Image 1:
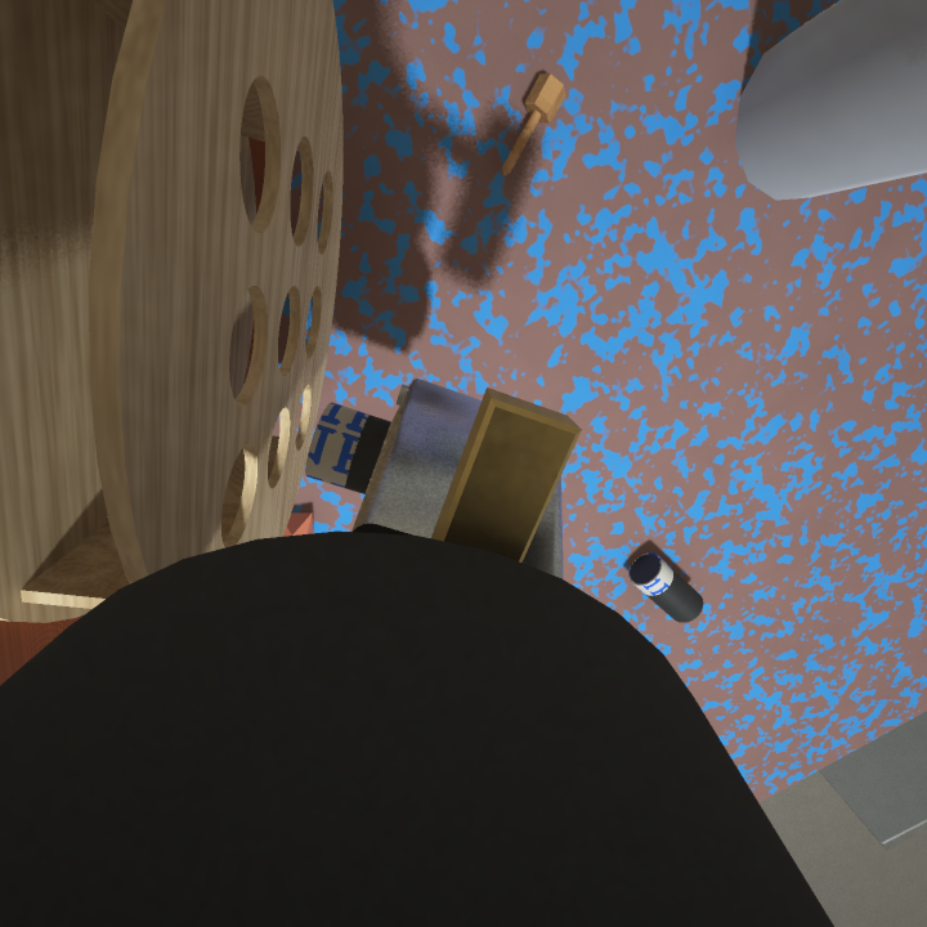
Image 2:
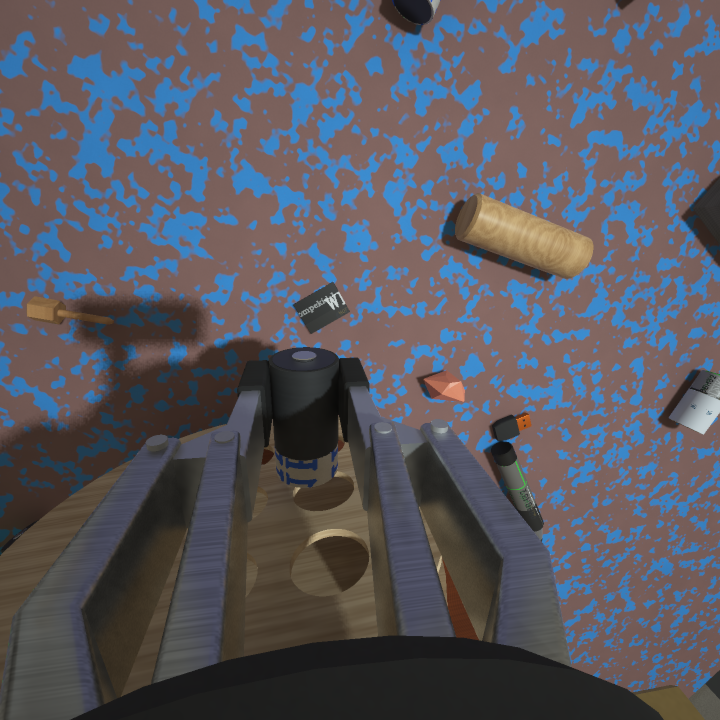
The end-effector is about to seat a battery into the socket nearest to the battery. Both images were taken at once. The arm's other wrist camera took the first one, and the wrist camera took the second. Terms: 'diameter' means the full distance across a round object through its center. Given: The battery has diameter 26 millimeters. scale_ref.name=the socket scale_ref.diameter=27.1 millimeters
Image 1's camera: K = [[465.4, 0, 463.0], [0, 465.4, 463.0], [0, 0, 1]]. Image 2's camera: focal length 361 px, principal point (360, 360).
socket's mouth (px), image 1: (279, 447)
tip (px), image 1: (319, 439)
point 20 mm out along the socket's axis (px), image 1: (341, 457)
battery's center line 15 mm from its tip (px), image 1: (363, 453)
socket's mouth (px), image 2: (323, 489)
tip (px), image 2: (307, 467)
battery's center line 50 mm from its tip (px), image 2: (304, 358)
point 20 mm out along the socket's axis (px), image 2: (316, 449)
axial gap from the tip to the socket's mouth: 12.1 mm
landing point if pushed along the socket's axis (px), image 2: (311, 491)
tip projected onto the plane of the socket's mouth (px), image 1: (281, 432)
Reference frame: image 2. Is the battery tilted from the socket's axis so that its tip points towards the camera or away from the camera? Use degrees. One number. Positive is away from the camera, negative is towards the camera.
5
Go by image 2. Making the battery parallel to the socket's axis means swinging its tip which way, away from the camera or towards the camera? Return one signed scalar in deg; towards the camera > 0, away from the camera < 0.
5
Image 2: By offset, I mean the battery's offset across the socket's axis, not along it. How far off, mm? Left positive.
5.1 mm
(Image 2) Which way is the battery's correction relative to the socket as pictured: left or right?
Right
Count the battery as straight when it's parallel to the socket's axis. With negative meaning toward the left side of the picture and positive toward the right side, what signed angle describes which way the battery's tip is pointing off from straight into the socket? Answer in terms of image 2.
-7°
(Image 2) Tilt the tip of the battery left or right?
Right
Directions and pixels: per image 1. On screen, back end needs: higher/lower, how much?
Higher, 8°
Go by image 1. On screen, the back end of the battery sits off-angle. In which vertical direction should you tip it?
Up
